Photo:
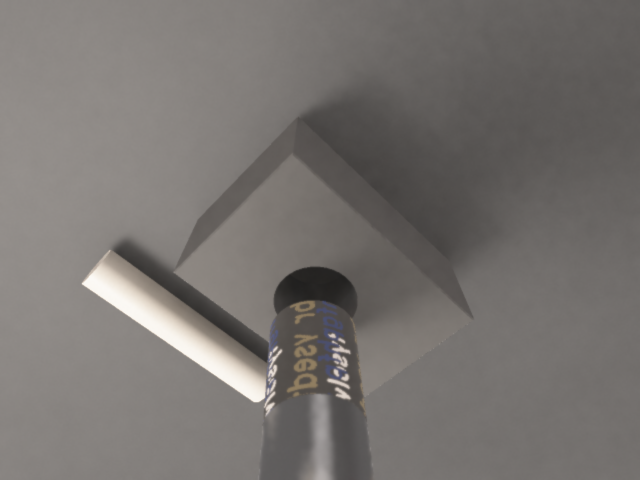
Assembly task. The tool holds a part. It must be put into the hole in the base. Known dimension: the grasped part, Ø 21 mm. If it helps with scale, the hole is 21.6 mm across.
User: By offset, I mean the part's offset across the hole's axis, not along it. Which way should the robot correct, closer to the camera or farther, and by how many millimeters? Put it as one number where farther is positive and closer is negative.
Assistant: -3.6 mm
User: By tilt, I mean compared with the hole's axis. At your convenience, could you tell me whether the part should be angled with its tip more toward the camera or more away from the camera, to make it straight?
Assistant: Away
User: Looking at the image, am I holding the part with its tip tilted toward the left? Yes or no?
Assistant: Yes
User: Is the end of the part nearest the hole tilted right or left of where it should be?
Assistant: left
